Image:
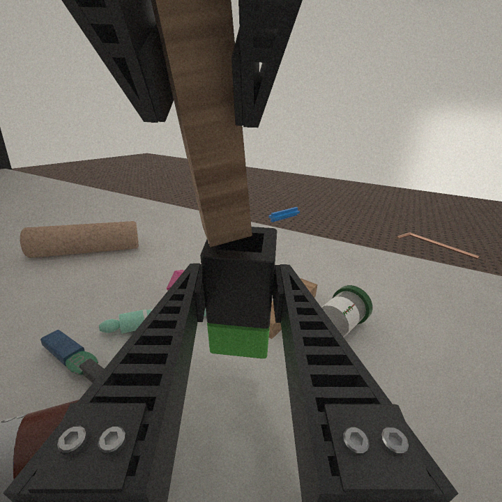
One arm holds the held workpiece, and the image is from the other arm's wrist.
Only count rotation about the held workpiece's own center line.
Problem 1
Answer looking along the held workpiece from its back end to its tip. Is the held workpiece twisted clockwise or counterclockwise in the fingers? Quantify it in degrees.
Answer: 24° counterclockwise
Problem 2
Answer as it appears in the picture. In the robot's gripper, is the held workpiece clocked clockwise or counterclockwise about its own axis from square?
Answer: counterclockwise
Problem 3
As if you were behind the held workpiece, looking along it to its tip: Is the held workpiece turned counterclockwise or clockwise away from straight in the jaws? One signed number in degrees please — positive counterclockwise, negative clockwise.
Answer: 24
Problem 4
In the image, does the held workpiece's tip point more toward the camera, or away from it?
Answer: away
